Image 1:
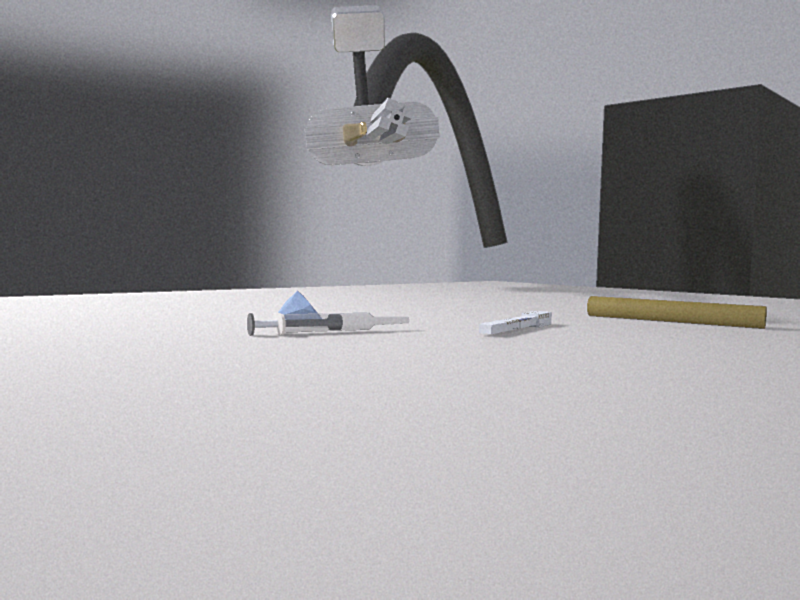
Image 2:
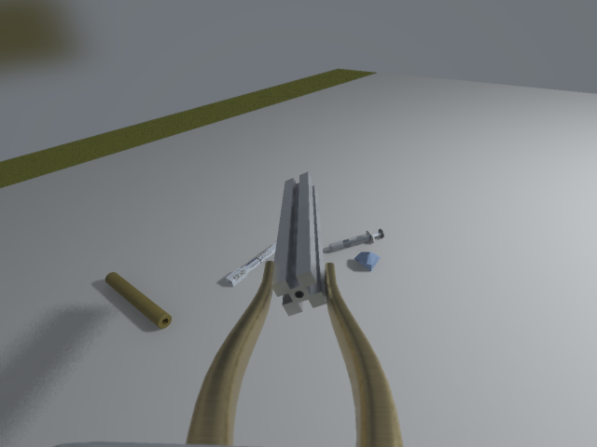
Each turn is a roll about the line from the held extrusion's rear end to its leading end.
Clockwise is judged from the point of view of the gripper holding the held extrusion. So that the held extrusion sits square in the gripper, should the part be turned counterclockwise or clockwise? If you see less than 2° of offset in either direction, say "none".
Clockwise

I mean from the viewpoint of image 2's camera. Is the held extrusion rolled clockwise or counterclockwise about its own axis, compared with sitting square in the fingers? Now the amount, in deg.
Counterclockwise, 25.1°

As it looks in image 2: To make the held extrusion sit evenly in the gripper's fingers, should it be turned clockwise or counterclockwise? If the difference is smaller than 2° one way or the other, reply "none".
Clockwise

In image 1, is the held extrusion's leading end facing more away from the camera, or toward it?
Toward

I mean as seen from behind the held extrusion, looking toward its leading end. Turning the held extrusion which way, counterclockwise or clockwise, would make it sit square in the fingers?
Clockwise
